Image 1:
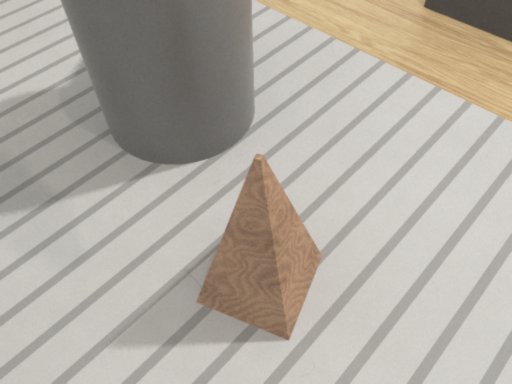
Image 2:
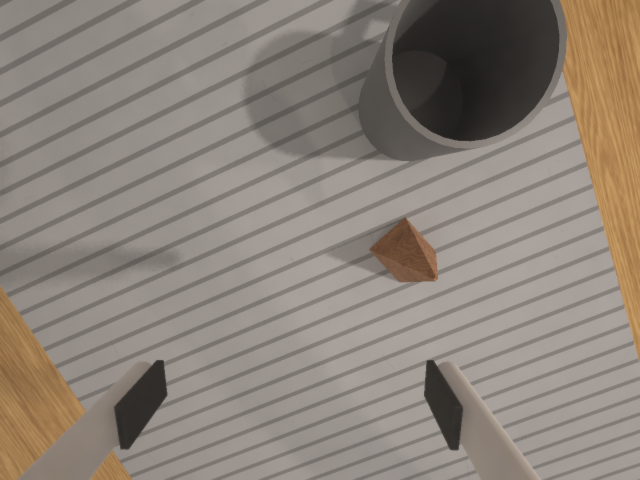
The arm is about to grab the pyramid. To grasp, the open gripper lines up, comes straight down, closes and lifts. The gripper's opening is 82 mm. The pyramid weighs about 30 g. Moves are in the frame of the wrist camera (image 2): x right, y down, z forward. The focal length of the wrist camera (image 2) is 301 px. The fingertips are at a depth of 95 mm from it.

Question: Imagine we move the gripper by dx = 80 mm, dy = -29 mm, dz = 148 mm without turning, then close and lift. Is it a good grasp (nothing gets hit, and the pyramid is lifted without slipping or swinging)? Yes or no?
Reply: Yes
